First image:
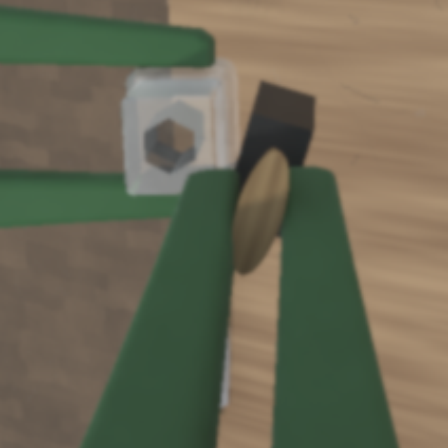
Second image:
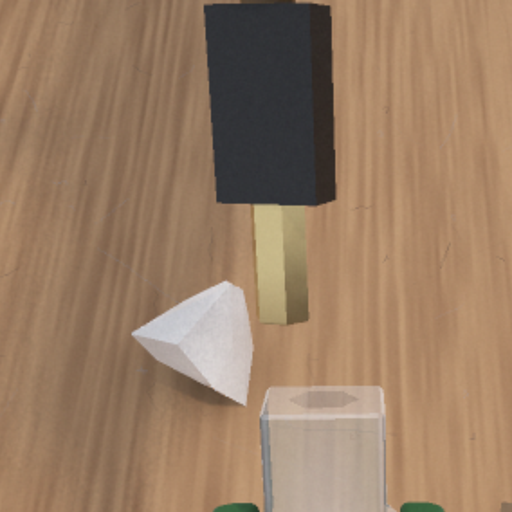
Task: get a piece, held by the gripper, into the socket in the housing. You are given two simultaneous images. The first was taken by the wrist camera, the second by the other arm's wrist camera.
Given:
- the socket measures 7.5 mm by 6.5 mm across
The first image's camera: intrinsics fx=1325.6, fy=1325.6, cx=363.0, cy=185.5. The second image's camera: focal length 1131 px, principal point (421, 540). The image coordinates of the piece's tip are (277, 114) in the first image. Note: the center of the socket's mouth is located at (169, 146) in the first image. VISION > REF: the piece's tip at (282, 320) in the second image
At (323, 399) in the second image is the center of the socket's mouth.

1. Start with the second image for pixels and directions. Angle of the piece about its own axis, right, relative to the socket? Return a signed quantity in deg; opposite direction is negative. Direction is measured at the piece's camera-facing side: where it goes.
-18.2
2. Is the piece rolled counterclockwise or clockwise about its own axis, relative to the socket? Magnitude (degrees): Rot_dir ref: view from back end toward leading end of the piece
18.2° clockwise
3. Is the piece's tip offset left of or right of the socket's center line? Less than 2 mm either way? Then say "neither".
Left
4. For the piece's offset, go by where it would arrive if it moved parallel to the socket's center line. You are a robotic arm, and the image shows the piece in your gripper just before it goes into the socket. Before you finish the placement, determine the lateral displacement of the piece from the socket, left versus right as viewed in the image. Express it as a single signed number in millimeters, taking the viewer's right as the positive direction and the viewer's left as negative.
-4.1 mm
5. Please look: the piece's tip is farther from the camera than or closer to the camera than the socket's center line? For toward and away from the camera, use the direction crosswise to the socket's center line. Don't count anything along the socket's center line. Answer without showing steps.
Farther
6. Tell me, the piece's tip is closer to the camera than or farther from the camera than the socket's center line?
Farther
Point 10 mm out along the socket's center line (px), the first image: (159, 164)
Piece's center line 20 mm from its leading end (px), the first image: (271, 149)
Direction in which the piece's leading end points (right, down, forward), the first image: [-0.03, -0.24, 0.97]
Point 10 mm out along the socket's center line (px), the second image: (320, 303)
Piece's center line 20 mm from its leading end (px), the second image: (274, 134)
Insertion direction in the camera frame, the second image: [0.00, 0.92, 0.38]
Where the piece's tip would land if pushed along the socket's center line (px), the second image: (284, 367)
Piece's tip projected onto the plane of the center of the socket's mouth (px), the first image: (279, 106)
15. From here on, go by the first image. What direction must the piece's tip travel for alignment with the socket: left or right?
Left
